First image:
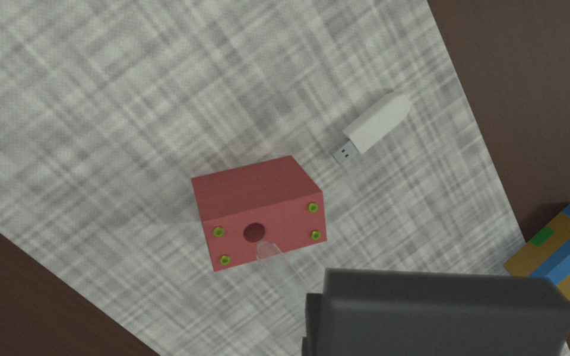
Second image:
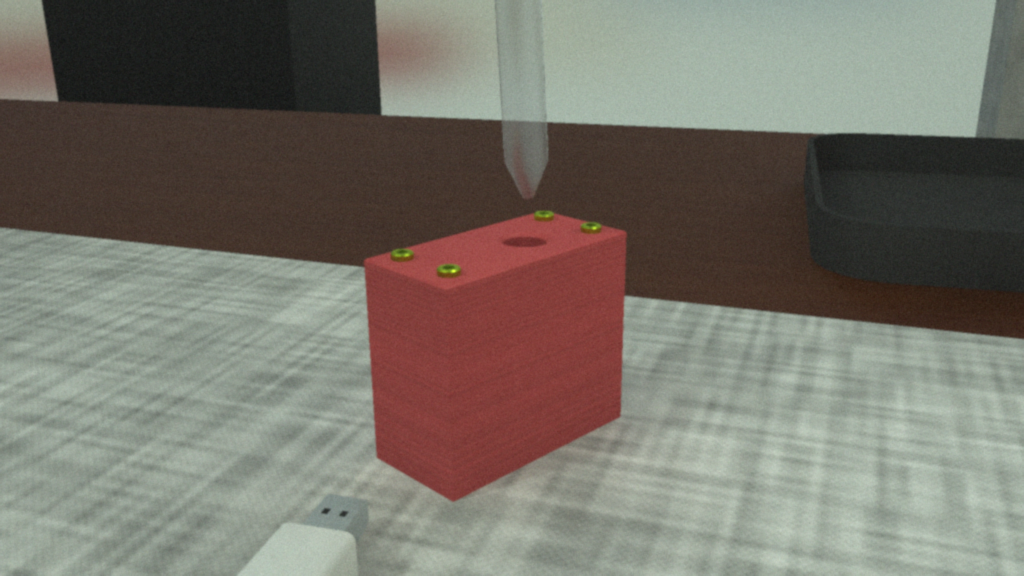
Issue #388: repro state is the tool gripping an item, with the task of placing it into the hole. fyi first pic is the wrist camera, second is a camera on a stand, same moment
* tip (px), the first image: (260, 243)
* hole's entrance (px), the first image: (254, 233)
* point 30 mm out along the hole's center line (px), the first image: (273, 275)
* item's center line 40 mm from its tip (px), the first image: (301, 299)
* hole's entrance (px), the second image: (524, 239)
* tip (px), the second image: (528, 197)
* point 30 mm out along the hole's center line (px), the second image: (523, 97)
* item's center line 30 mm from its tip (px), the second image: (520, 52)
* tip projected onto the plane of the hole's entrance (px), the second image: (528, 240)
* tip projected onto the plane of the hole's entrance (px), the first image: (254, 231)
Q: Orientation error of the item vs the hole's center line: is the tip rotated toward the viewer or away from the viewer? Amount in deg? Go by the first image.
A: away, 1°
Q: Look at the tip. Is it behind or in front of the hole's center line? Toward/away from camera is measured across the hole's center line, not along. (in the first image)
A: in front
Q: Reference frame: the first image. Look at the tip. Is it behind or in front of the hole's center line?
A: in front
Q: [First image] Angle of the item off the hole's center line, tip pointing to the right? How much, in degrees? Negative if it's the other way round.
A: -7
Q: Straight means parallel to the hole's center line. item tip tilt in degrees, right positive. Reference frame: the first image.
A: -7
